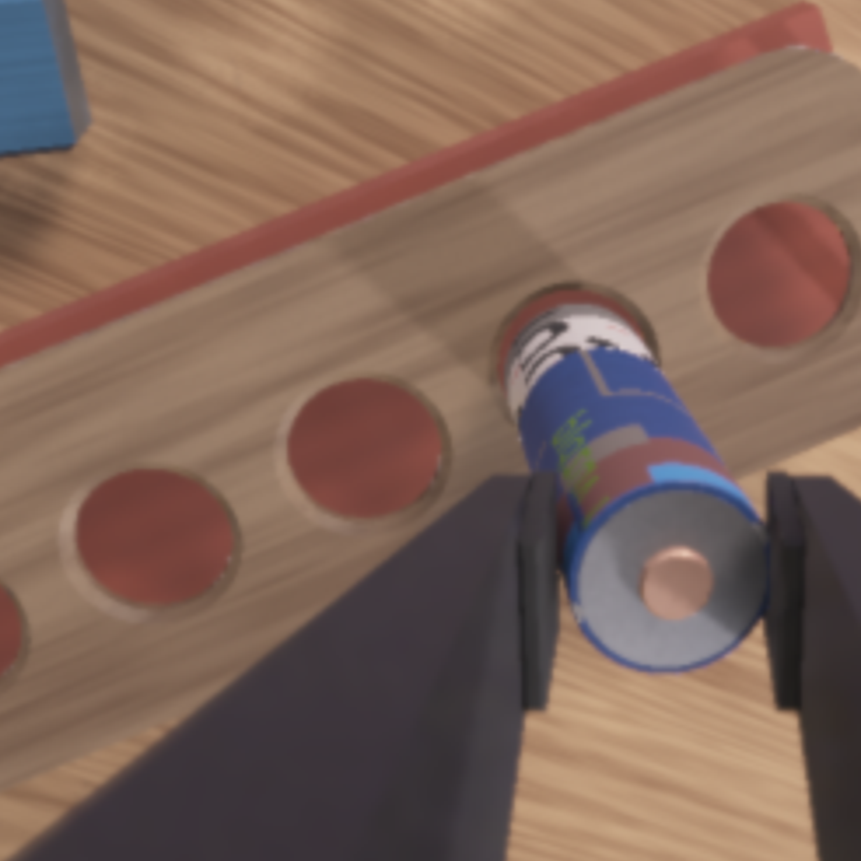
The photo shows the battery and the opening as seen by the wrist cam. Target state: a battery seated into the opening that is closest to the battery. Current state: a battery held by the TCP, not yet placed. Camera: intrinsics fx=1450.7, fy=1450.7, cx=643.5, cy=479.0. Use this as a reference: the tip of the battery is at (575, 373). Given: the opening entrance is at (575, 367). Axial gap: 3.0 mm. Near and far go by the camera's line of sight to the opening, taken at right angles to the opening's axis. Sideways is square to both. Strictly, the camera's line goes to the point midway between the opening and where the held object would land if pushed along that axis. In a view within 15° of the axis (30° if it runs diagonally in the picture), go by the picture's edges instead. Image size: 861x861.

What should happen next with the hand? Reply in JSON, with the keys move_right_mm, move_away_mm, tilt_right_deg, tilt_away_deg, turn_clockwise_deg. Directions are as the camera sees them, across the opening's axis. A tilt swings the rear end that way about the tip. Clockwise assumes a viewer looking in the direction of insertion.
{"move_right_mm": 0.3, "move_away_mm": 0.1, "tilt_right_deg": 0, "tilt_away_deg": 0, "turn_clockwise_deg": 0}
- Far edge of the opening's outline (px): (606, 431)
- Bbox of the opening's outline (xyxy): [498, 292, 650, 439]
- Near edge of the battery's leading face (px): (544, 310)
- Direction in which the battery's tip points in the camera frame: [-0.17, -0.34, 0.92]
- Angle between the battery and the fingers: 10.6 deg
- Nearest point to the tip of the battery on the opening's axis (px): (578, 373)
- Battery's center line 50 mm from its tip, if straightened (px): (644, 515)
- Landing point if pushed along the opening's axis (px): (572, 367)
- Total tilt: 0.2 deg
